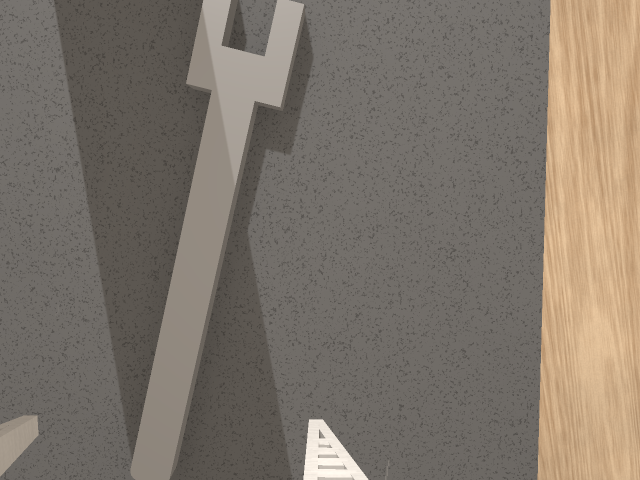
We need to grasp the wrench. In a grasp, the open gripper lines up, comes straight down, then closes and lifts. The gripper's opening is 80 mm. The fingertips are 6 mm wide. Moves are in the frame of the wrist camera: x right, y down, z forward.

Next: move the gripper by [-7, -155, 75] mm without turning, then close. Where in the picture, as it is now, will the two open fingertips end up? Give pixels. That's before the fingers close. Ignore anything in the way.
[120, 18] and [298, 19]

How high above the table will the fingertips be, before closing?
5 mm

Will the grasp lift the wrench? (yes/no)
no
